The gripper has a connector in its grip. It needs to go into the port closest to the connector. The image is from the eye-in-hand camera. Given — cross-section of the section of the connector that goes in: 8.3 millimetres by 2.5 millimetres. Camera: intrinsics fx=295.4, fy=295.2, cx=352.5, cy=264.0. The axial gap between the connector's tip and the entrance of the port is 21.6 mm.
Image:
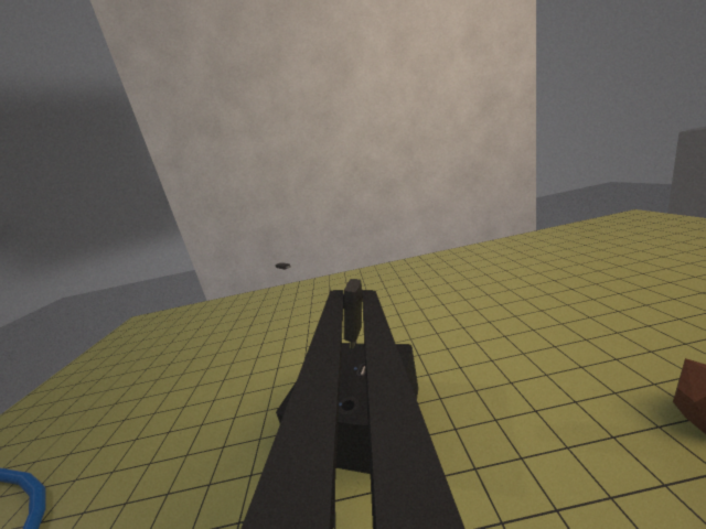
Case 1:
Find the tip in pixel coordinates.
(353, 343)
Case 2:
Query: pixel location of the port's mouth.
(362, 369)
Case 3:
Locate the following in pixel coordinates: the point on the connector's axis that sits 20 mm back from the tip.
(353, 313)
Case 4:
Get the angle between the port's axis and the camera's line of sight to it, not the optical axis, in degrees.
52
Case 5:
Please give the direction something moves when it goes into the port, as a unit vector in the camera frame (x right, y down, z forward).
[0.19, 0.93, 0.31]
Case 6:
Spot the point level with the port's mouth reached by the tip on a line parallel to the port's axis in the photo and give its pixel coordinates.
(360, 376)
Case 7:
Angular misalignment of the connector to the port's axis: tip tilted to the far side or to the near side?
Far side
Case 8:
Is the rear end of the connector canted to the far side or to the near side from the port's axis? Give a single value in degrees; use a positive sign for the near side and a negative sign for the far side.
9
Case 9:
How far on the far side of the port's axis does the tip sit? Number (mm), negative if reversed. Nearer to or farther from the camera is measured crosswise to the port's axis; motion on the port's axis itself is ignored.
-6
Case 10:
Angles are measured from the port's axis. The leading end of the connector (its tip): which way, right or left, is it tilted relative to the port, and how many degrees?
Left, 10°
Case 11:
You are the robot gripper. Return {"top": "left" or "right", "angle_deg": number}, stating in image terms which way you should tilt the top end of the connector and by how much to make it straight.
{"top": "left", "angle_deg": 10}
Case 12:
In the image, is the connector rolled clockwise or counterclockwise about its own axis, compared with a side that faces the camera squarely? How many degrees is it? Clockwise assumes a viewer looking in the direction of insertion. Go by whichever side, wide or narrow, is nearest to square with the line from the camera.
Unclear from this view: somewhere between 37° clockwise and 9° clockwise. A closer look or another angle would help.
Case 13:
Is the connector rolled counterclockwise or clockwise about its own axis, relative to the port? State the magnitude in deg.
Unclear from this view: somewhere between 14° clockwise and 14° counterclockwise. A closer look or another angle would help.
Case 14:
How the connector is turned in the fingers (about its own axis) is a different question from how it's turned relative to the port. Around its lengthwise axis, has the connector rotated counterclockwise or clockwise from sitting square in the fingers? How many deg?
Can't tell exactly from this view: somewhere between 26° clockwise and 3° counterclockwise. A closer look or another angle would help.
